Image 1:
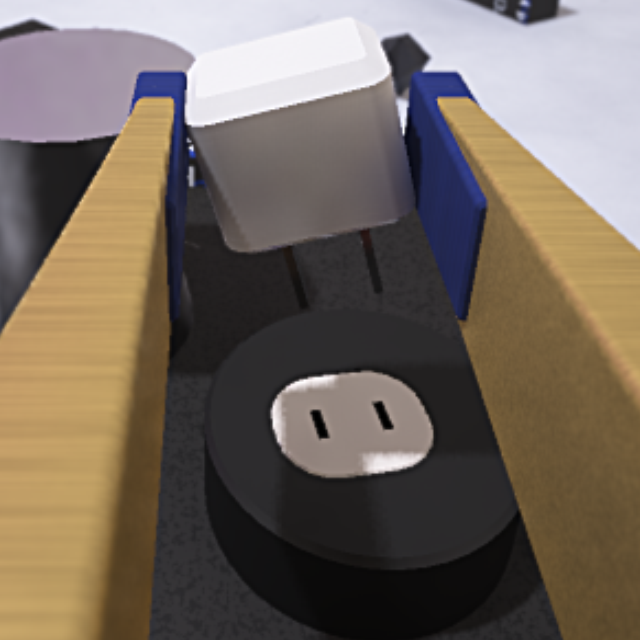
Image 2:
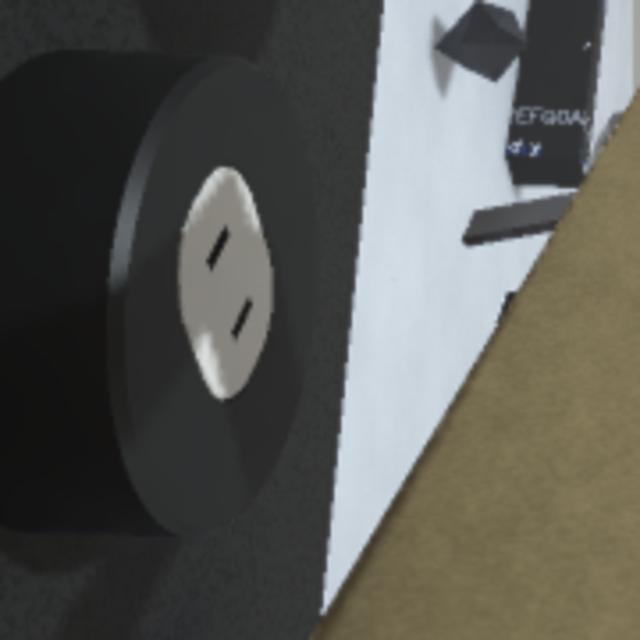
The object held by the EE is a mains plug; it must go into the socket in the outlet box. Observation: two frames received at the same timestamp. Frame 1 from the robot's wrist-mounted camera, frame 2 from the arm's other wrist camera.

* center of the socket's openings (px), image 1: [351, 419]
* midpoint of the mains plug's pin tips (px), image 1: [339, 289]
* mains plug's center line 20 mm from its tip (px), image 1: [315, 197]
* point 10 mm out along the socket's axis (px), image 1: [355, 381]
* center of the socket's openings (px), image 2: [230, 283]
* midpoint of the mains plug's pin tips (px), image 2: [484, 271]
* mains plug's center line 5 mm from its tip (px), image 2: [522, 264]
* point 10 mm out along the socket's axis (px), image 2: [308, 286]
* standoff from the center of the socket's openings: 33.6 mm
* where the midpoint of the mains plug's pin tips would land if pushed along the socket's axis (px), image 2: [217, 261]
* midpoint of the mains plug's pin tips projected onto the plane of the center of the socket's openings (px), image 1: [327, 428]
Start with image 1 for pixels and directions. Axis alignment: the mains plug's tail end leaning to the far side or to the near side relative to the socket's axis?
near side
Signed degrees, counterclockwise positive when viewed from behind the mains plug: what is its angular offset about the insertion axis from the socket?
-10
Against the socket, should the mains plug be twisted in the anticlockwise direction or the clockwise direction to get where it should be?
anticlockwise
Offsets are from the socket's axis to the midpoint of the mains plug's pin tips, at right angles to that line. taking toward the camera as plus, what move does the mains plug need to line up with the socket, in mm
-2.9 mm
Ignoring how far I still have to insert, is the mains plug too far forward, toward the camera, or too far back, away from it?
It's too far forward.
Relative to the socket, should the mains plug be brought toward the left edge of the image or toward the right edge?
It should be brought toward the right edge.
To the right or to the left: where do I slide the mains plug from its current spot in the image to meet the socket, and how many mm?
To the right, 4.3 mm
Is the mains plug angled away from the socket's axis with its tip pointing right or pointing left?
right
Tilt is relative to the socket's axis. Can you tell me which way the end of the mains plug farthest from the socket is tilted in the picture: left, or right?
Left
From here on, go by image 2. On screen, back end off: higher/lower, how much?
Higher, 12°
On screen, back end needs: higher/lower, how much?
Lower, 12°
